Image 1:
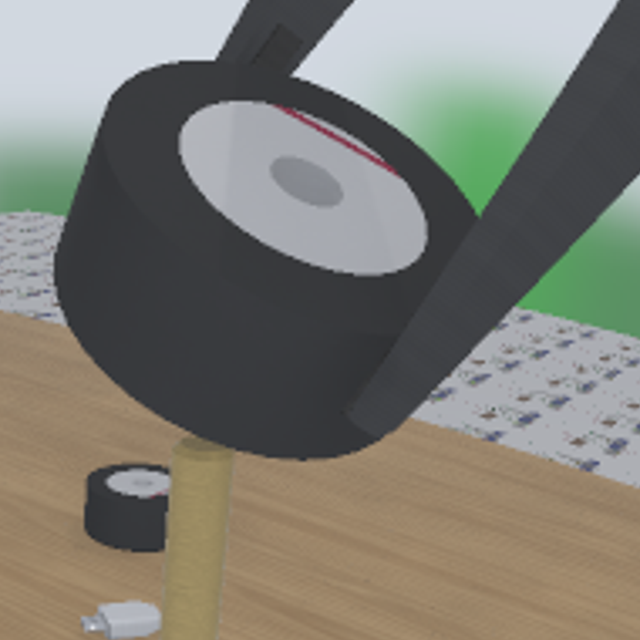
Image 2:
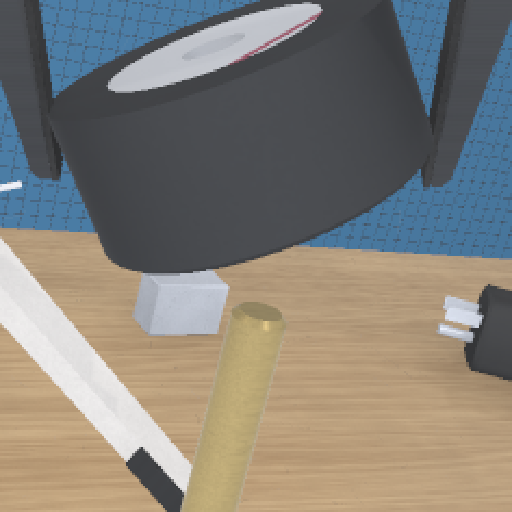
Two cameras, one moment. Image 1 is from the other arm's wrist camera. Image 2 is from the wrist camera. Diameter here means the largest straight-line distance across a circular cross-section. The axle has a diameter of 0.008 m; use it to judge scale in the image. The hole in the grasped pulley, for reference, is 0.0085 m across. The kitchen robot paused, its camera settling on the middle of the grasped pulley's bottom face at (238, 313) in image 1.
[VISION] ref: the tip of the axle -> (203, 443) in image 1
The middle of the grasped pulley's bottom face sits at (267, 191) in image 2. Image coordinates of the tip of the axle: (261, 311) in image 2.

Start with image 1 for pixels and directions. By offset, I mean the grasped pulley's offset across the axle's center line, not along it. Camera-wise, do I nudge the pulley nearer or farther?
farther

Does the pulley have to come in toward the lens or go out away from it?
out

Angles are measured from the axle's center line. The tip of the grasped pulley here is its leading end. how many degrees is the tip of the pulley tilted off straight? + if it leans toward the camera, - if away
-28°

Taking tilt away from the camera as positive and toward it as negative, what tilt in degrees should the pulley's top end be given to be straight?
+28°

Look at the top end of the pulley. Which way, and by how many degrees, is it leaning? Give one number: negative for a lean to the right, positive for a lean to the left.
-18°

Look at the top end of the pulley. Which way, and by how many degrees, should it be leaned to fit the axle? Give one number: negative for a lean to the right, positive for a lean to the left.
+18°

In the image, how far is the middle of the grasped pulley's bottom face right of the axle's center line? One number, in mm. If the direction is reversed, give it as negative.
3.0

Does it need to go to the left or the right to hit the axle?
left

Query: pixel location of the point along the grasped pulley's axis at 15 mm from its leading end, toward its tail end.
(287, 219)

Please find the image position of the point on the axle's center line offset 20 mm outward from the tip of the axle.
(215, 287)

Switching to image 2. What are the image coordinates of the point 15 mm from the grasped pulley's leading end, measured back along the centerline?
(228, 86)

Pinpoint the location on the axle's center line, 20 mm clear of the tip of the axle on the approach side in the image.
(296, 176)

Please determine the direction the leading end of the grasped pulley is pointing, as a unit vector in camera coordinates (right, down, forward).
[0.34, 0.89, 0.29]

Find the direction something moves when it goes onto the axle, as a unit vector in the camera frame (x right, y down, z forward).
[-0.22, 0.93, 0.29]

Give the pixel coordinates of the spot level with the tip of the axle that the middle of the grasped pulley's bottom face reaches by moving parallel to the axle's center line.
(236, 310)

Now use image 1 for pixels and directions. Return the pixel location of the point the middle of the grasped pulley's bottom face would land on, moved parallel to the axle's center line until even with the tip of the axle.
(227, 451)

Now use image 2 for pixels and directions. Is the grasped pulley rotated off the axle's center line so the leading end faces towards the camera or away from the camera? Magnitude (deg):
6° away

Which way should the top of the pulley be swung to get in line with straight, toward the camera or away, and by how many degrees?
Away from the camera, 6°

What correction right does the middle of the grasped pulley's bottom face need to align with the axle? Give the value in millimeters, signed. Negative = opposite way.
3.2

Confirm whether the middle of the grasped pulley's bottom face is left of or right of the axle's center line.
left
